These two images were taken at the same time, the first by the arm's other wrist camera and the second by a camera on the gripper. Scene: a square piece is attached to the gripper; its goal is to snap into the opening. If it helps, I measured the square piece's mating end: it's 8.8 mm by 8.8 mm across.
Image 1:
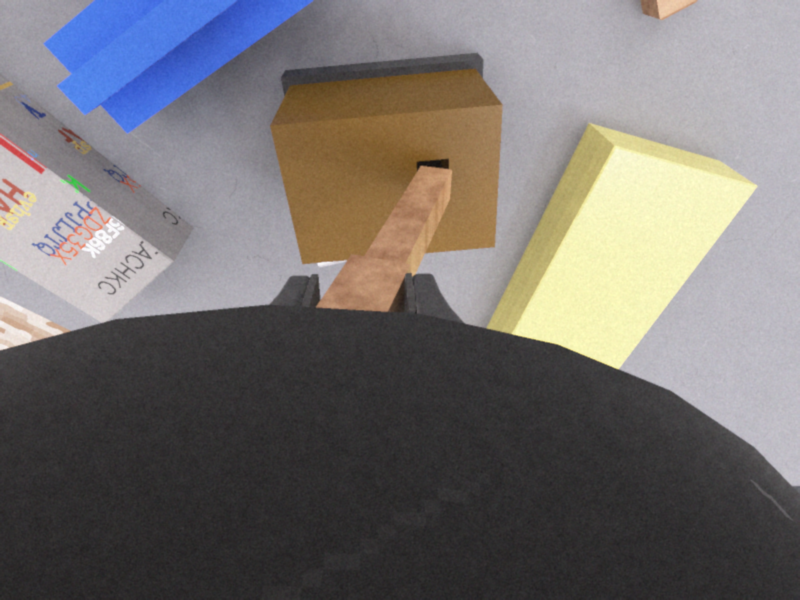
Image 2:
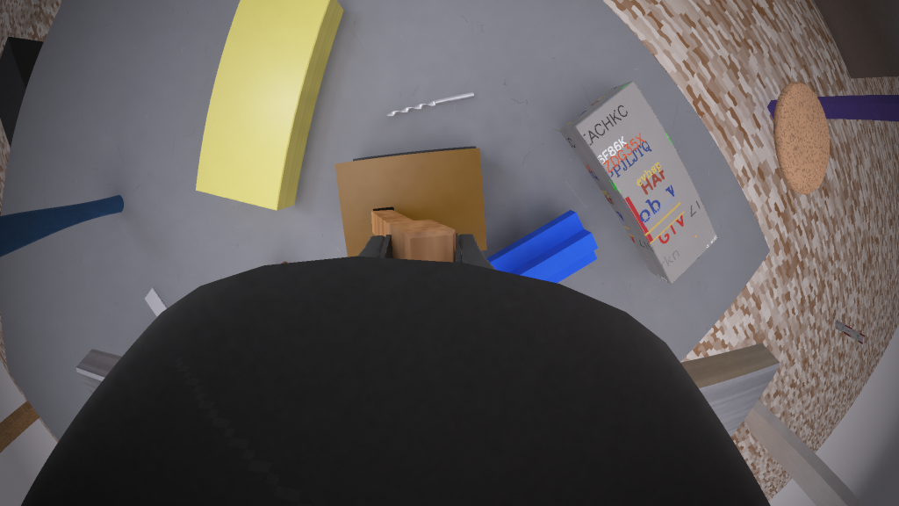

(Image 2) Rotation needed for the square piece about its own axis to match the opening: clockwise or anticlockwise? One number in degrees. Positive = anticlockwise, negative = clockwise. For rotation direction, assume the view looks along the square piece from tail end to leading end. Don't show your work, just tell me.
5

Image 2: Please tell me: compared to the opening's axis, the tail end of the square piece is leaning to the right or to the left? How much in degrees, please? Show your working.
Leading end at (382,220)
50 mm back along its center line: (410,242)
If it were straight, that would be at (352,250)
The difference has a component of 57.0 px to the right
At about 3.47 px/mm, that's 57.0 / 3.47 = 16.4 mm
Its tail end leans asin(16.4 / 50) = 19° that way, so its leading end points to the left
Answer: Right, 19 deg

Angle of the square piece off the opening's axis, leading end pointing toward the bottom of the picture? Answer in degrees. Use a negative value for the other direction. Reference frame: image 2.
2

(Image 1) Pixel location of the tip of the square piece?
(435,182)

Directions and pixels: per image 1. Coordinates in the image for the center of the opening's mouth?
(433,175)

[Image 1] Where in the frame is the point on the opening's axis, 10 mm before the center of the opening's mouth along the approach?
(437,190)

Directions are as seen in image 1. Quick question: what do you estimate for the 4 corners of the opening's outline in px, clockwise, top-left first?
(416,161), (449,158), (449,188), (418,191)

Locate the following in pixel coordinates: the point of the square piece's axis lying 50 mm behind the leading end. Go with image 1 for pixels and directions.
(380,285)

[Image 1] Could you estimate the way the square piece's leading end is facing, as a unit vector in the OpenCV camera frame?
[0.28, -0.60, 0.75]

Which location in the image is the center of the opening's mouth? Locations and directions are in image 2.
(384,218)

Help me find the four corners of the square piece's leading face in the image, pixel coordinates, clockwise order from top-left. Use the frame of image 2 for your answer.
(371,211), (391,209), (392,230), (372,231)

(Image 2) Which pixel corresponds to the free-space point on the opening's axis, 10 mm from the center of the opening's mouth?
(380,222)

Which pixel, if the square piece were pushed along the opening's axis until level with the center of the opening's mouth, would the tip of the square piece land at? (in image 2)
(384,218)

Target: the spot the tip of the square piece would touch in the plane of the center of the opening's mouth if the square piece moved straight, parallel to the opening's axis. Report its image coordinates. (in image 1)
(433,174)
